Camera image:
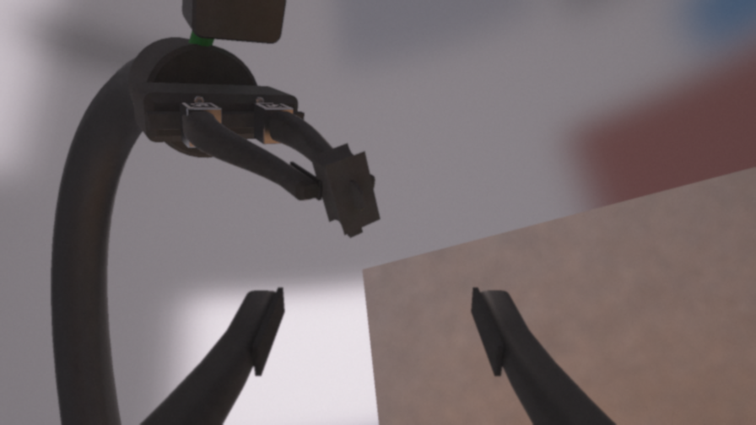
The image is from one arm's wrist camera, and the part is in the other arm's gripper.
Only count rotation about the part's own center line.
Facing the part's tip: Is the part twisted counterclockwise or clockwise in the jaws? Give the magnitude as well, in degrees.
counterclockwise, 18.0°

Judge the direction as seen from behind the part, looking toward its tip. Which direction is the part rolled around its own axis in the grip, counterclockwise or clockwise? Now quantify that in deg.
clockwise, 18.0°

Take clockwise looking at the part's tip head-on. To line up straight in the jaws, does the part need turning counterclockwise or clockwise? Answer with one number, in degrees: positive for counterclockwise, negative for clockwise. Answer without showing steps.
-18.0

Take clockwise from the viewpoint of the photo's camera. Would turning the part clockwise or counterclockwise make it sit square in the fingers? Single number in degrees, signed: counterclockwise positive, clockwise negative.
-18.0
